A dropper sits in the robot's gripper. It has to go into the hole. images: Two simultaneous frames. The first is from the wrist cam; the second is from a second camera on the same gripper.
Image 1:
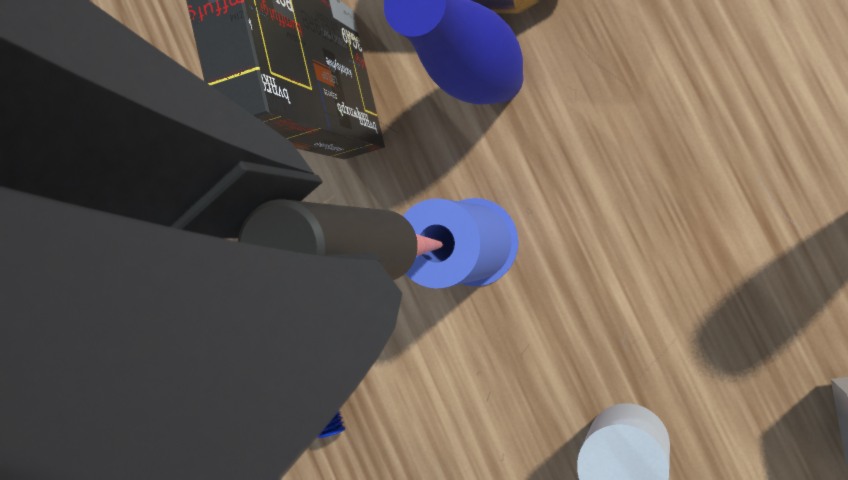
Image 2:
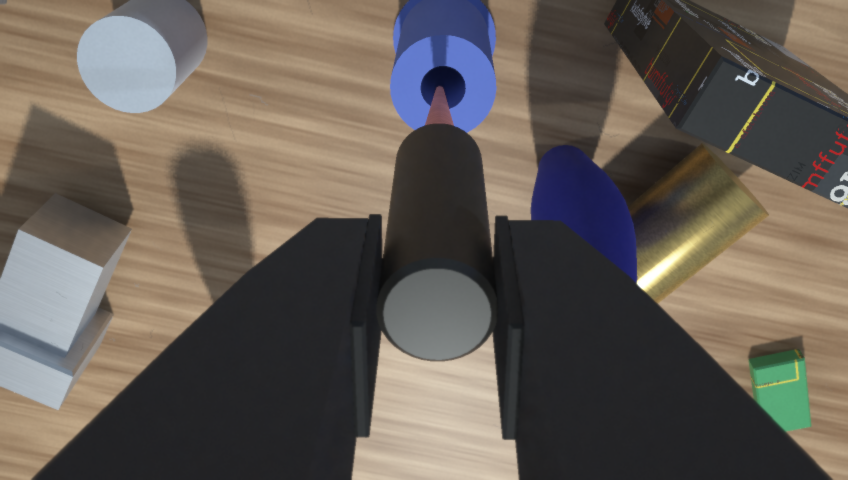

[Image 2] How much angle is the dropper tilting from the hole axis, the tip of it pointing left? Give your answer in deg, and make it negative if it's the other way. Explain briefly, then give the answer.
Tip at (439, 90)
50 mm back along its center line: (438, 175)
If it were straight, that would be at (436, 175)
The difference has a component of 2.2 px right
At about 5.65 px/mm, that's 2.2 / 5.65 = 0.4 mm
Its rear end leans asin(0.4 / 50) = 0° that way
=> 0
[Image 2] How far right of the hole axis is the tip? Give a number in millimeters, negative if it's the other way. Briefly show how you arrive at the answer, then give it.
Tip at (439, 90), hole at (443, 88)
Gap along the axis ≈ 0.2 mm
Pushed straight in, it lands at (439, 89)
Its miss has a component of 3.3 px left
Scale that way ≈ 4.37 px/mm
Offset = 3.3 / 4.37 = 0.8 mm
=> -0.8
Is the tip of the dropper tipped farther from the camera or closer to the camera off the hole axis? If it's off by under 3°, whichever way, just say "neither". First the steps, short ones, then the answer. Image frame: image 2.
Tip at (439, 90)
50 mm back along its center line: (438, 175)
If it were straight, that would be at (436, 175)
The difference has a component of 0.2 px closer to the camera
At about 5.22 px/mm, that's 0.2 / 5.22 = 0.0 mm
Its rear end leans asin(0.0 / 50) = 0° that way
=> neither
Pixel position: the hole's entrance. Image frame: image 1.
(436, 243)
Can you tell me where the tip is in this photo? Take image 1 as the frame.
(439, 244)
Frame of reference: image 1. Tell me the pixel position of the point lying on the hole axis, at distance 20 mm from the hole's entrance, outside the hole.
(414, 244)
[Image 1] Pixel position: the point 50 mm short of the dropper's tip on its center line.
(375, 245)
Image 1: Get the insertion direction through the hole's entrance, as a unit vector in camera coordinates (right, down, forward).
[0.28, -0.01, 0.96]
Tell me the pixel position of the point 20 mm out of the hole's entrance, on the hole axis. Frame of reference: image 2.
(442, 116)
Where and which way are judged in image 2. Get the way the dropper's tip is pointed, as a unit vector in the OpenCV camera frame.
[0.02, -0.46, 0.89]
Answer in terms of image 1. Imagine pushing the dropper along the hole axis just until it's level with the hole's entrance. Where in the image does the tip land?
(439, 244)
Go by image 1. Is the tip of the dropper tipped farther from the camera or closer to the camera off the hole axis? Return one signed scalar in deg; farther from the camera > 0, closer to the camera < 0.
0
